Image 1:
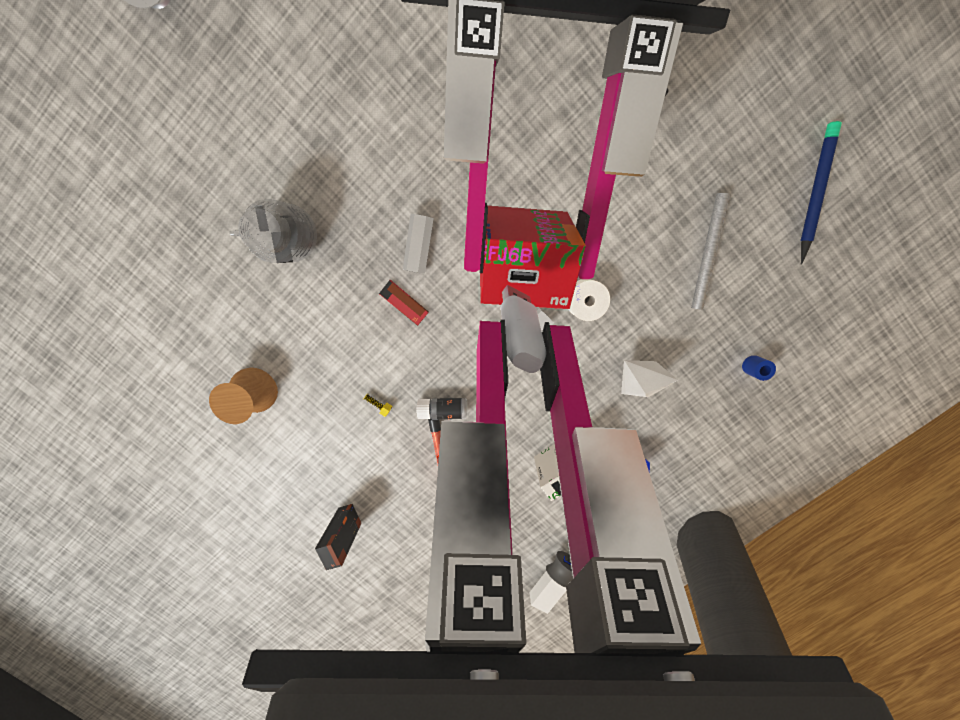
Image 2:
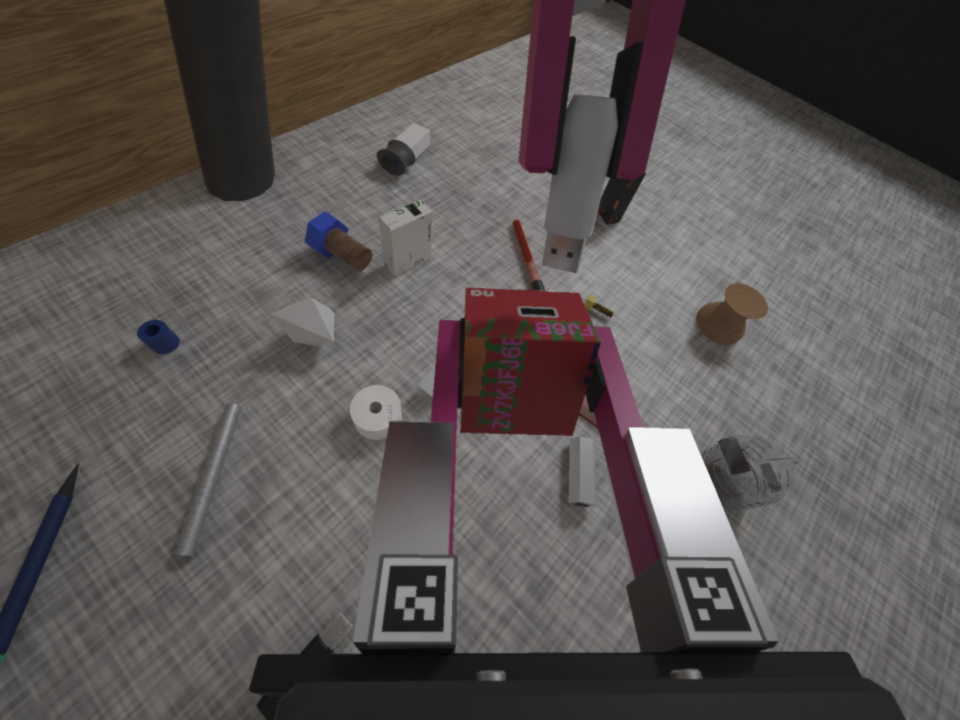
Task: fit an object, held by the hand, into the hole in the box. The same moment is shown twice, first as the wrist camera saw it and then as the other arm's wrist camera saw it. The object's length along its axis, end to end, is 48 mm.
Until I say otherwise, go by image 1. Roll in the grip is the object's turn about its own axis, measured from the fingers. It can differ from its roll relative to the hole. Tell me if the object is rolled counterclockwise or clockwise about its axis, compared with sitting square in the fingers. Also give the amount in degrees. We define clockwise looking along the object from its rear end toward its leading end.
clockwise, 25.5°

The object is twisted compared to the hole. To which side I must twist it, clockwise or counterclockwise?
Counterclockwise

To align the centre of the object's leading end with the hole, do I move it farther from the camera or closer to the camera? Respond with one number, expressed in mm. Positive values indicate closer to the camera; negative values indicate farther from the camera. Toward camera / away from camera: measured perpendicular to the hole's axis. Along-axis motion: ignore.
-1.4

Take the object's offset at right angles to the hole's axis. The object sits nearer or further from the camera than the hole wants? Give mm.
Nearer, 1.4 mm.

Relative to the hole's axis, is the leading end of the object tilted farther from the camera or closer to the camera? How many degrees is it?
closer, 0.1°

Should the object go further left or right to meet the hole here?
right
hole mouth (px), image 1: (523, 276)
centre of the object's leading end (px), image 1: (516, 294)
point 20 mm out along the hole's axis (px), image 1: (527, 297)
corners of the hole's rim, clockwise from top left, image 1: (511, 270), (536, 272), (535, 281), (509, 280)
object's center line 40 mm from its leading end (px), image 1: (525, 349)
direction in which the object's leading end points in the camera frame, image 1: [-0.01, -0.62, 0.78]
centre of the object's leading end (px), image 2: (560, 267)
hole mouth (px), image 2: (537, 312)
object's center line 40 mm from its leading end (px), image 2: (587, 130)
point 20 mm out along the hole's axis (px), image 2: (547, 259)
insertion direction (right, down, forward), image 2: [-0.06, 0.79, 0.62]
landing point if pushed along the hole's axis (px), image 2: (551, 312)
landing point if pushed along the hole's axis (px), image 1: (513, 275)

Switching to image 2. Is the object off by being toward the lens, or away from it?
Away from the lens, 1.2 mm.

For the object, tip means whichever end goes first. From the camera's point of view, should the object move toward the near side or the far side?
Toward the near side.
